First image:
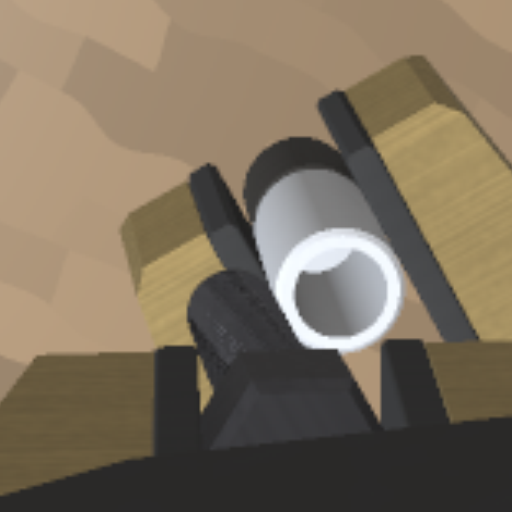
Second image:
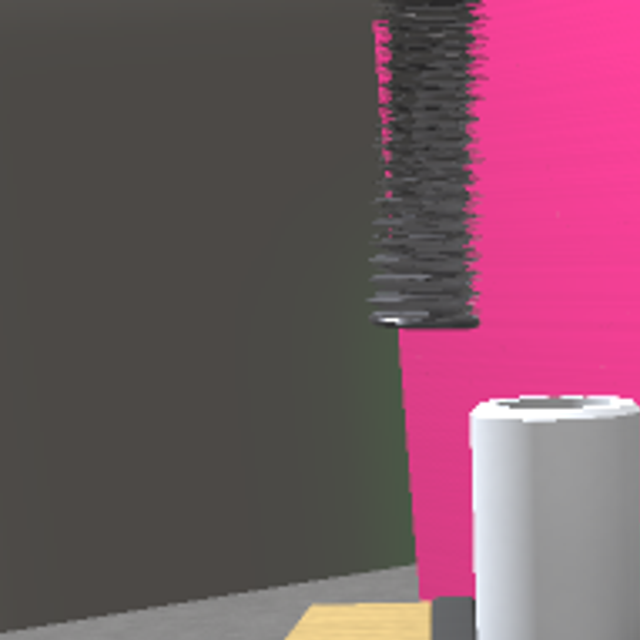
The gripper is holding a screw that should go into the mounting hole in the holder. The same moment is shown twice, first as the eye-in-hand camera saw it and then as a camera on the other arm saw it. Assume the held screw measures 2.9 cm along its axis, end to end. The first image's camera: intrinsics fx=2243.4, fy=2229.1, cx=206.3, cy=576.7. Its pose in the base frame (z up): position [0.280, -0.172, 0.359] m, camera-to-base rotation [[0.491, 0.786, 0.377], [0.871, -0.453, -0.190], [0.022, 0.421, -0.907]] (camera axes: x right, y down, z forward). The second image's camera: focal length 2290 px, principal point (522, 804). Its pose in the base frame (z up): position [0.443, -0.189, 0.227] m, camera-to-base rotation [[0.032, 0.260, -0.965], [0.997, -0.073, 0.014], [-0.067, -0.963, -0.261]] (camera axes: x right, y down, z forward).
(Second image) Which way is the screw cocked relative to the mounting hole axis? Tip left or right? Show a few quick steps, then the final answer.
Tip at (424, 325)
10 mm back along its center line: (428, 124)
If it were straight, that would be at (418, 124)
The difference has a component of 10.8 px right
At about 19.79 px/mm, that's 10.8 / 19.79 = 0.5 mm
Its tail end leans asin(0.5 / 10) = 3° that way, so its tip points left
=> Left
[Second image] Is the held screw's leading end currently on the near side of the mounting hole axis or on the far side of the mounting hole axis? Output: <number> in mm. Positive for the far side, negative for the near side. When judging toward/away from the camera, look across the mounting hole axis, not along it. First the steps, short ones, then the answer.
The second image: tip at (424, 325), mounting hole at (556, 403)
The first image: tip at (231, 311), mounting hole at (341, 293)
Let g be the gap along the axis, d the offset away from the second image's camera, and s the offset to the right in the second image
s ≈ -6.6 mm
In the second image it looks 4.1 mm out along the axis: 1.0 g + 0.09 d = 4.1
In the first image it looks -1.7 mm out along the axis: 0.31 g - 0.95 d - 0.09 s = -1.7
Solving: g = 3.8 mm, d = 3.6 mm
=> 3.6
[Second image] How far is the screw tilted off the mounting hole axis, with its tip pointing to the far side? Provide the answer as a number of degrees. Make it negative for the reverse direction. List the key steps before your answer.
If it were straight, the screw would be seen about 87° from end-on
It's seen about 85° from end-on
Its tail end leans 87 - 85 = 2° to the near side, so its tip points to the far side
=> 2
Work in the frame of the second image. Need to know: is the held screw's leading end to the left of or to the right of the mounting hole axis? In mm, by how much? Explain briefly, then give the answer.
Tip at (424, 325), mounting hole at (556, 403)
Gap along the axis ≈ 3.8 mm
Pushed straight in, it lands at (426, 399)
Its miss has a component of 129.1 px left
Scale that way ≈ 19.45 px/mm
Offset = 129.1 / 19.45 = 6.6 mm
=> 6.6 mm left
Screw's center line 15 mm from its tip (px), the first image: (264, 384)
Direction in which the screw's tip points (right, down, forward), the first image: [-0.12, -0.39, 0.91]
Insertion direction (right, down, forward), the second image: [0.02, 0.97, 0.26]
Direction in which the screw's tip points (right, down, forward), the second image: [-0.03, 0.96, 0.28]
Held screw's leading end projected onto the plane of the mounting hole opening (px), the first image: (226, 295)
